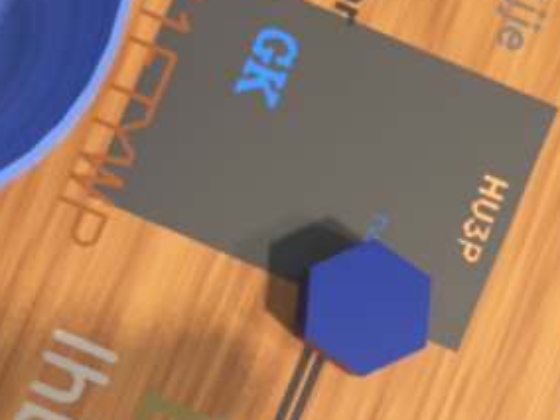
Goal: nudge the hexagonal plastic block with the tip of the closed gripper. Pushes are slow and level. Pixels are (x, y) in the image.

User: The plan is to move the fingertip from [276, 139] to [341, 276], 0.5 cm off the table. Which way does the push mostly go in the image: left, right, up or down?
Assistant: down

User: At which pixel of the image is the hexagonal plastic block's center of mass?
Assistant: [360, 308]

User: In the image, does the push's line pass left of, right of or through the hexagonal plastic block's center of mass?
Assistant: Through it

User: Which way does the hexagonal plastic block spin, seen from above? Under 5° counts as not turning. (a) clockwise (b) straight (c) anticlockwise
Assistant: b
